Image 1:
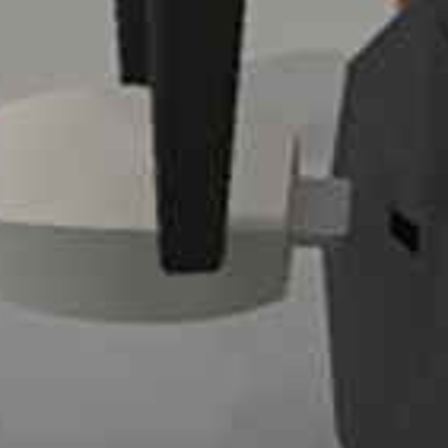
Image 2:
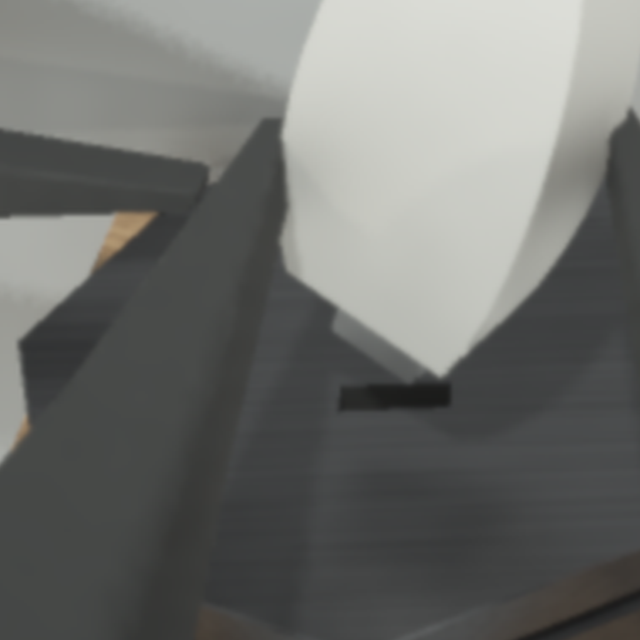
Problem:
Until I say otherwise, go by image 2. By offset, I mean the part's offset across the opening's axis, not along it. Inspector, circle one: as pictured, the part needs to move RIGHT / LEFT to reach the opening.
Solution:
Right
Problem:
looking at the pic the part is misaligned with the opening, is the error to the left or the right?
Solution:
to the left
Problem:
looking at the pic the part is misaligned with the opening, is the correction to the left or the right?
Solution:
to the right
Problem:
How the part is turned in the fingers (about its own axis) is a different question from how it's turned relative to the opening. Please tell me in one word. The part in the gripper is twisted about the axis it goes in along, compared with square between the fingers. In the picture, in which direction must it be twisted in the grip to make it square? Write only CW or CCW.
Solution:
CCW
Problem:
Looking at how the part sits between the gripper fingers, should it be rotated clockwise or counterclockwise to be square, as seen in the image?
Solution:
Counterclockwise
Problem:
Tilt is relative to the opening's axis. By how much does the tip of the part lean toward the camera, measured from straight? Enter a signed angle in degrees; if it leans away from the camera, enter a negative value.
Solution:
-3°
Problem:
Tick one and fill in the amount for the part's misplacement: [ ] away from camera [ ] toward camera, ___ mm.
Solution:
Toward camera, 3.7 mm
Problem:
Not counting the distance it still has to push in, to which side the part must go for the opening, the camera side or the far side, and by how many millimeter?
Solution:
To the far side, 3.7 mm.
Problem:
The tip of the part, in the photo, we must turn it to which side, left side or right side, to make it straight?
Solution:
right
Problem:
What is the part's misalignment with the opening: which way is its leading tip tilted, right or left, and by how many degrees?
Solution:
Left, 19 degrees
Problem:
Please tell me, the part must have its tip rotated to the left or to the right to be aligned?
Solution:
To the right.
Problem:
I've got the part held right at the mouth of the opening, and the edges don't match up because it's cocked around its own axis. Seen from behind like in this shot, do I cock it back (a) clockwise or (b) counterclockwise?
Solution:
b
